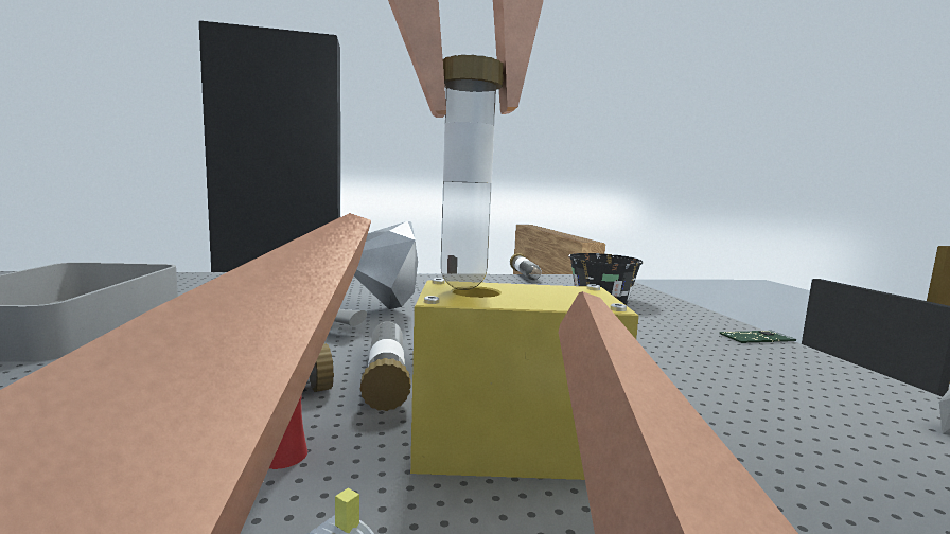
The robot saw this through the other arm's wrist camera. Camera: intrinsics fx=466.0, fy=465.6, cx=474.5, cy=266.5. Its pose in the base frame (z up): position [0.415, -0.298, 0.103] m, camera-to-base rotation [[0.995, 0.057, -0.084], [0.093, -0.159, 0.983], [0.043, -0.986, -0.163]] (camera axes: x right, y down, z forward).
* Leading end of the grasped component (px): (463, 289)
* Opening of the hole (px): (476, 291)
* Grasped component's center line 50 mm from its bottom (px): (468, 160)
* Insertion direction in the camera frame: [-0.04, 0.99, 0.16]
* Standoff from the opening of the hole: 0.9 mm
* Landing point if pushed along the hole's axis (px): (463, 291)
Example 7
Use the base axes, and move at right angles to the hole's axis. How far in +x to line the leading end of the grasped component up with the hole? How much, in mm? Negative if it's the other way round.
5.1
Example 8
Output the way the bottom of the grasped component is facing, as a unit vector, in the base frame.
[0.00, 0.00, -1.00]
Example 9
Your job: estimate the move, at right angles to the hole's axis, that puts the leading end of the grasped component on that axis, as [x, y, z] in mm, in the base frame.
[5.1, 1.7, 0.0]
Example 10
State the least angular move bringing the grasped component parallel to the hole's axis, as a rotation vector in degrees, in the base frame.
[0, 0, 0]
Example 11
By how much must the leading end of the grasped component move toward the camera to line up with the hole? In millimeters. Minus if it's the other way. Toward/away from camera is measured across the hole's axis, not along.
-1.2
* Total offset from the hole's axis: 5.3 mm
